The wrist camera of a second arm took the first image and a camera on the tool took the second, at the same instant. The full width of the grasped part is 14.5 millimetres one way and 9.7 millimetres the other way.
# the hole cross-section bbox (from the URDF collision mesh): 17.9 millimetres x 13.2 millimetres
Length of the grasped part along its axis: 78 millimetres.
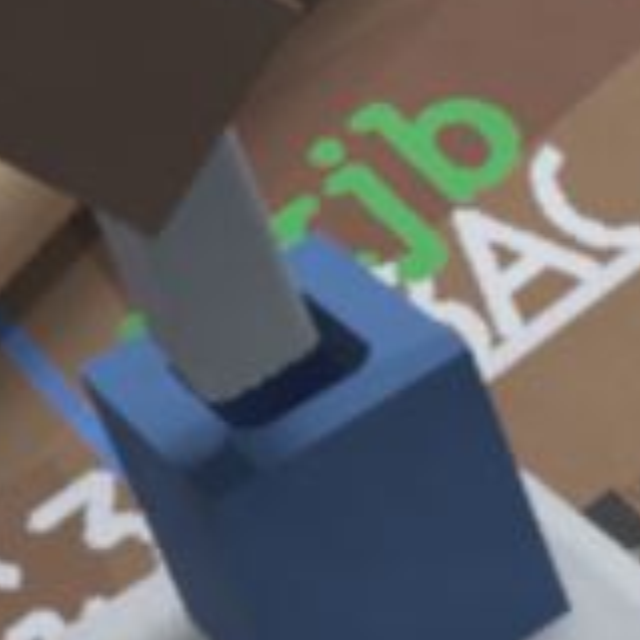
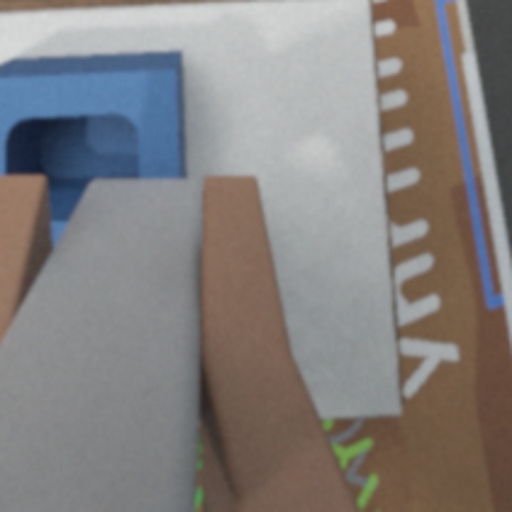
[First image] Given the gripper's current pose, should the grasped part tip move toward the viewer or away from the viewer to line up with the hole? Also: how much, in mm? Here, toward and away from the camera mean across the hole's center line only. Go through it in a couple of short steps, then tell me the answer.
The first image: tip at [234, 343], hole at [268, 357]
The second image: tip at [145, 220], hole at [72, 167]
Let g be the gap along the axis, d the offset away from the first image's camera, and s the offset to the right in the first image
s ≈ -2.0 mm
In the first image it looks 2.0 mm out along the axis: 0.86 g + 0.5 d = 2.0
In the second image it looks 11.0 mm across the axis (right is positive): -0.91 d - 0.41 s = 11.0
Solving: g = 8.8 mm, d = -11.2 mm
Final answer: away, 11.2 mm
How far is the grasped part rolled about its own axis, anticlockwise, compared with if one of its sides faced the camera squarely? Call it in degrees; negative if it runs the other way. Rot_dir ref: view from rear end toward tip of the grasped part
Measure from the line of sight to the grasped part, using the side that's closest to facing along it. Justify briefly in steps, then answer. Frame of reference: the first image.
Across its tip, its midline runs from [184, 371] to [283, 316]
Square to the camera, that would run from [182, 366] to [286, 320]
So it's rolled about 11° anticlockwise
Final answer: 11
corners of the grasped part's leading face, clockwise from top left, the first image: [154, 338], [251, 285], [317, 348], [216, 405]
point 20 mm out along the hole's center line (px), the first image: [183, 154]
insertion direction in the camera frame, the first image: [0.29, 0.88, 0.38]
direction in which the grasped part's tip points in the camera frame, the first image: [0.29, 0.88, 0.38]
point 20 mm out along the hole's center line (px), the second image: [43, 209]
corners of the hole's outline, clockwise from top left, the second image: [5, 118], [138, 112], [140, 218], [4, 224]
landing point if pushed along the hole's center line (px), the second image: [151, 201]
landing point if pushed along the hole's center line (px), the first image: [272, 434]
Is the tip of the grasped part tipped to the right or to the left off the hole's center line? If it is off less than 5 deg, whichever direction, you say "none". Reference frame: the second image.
none
